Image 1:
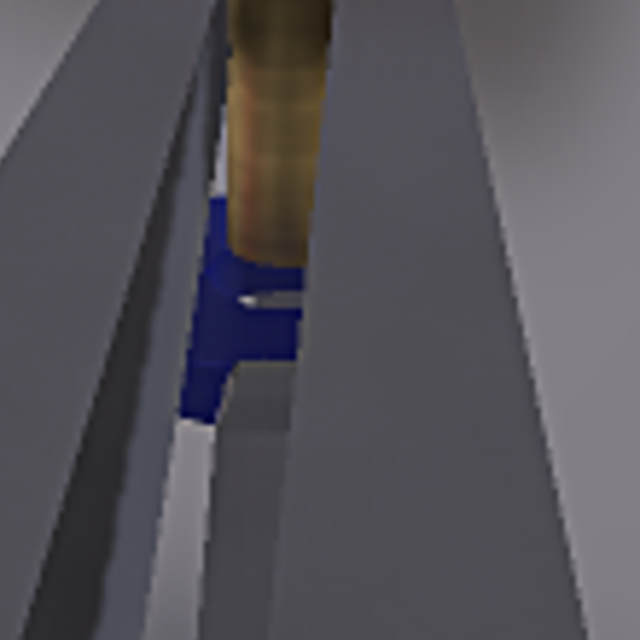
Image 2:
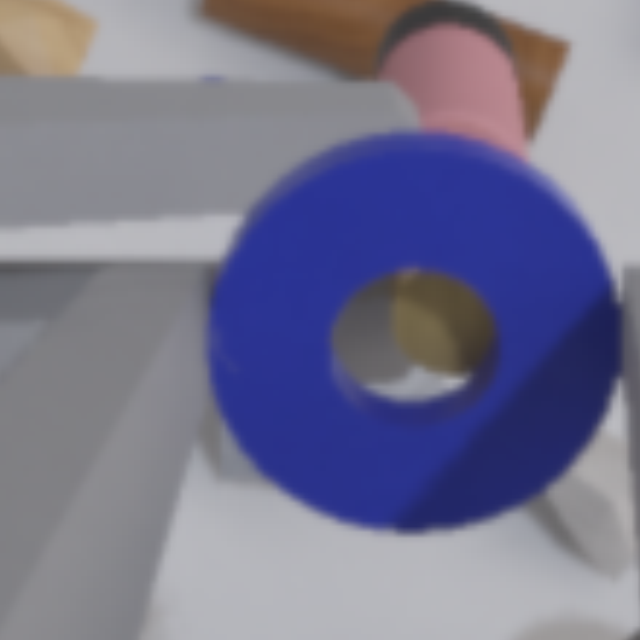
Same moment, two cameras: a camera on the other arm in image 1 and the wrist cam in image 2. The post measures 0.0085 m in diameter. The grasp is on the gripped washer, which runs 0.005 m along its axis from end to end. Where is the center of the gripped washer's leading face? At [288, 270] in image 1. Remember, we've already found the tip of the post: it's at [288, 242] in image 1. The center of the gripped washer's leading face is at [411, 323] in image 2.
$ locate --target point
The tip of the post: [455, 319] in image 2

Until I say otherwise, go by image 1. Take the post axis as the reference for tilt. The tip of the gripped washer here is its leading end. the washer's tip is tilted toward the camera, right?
yes
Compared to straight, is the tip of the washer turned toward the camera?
Yes
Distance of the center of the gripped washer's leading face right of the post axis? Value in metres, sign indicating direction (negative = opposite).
-0.0001
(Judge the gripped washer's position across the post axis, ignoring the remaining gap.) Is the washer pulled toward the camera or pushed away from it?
pulled
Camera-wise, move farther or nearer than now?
Farther
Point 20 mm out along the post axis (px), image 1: [290, 495]
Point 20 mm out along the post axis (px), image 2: [460, 449]
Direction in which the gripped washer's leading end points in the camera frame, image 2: [0.03, -0.36, 0.93]
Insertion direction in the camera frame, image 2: [0.09, -0.36, 0.93]
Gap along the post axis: 0.0009 m
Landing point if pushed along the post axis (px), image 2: [411, 318]
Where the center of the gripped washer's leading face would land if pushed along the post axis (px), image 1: [288, 259]
